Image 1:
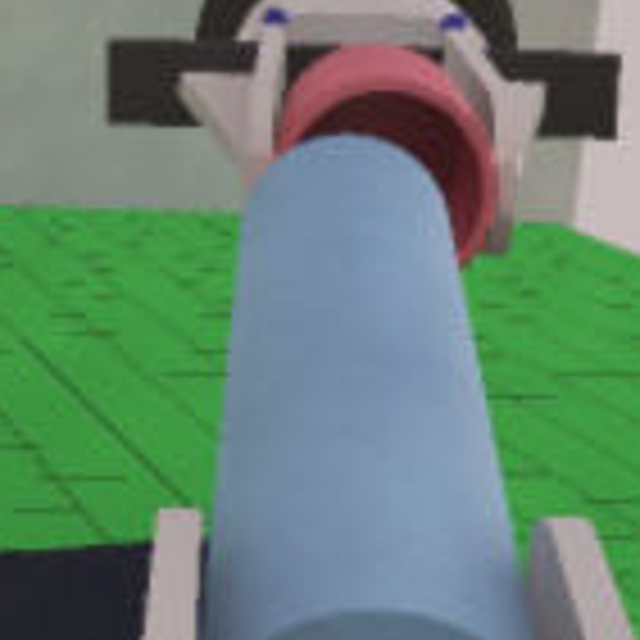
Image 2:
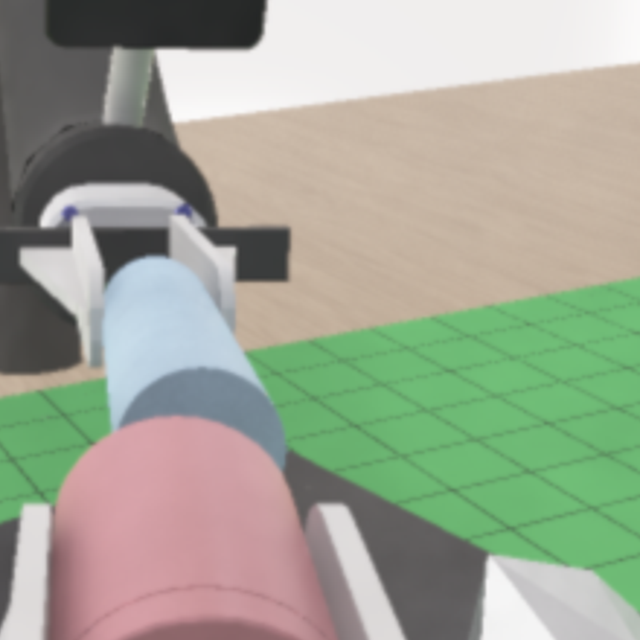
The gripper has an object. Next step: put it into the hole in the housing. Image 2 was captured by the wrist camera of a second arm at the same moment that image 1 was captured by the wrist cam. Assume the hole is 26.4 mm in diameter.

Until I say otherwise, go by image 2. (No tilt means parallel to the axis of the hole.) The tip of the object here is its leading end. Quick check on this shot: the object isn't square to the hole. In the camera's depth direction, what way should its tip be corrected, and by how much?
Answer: Away from the camera, 7°
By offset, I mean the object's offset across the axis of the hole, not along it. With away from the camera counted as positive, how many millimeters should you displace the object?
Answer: -2 mm
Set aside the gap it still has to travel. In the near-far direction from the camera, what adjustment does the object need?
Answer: Move it nearer the camera.
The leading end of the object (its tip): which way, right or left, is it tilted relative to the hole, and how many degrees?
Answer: Right, 2°
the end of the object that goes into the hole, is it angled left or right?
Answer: right
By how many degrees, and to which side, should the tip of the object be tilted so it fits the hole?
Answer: 2° to the left
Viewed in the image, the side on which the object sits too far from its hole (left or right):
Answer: Right
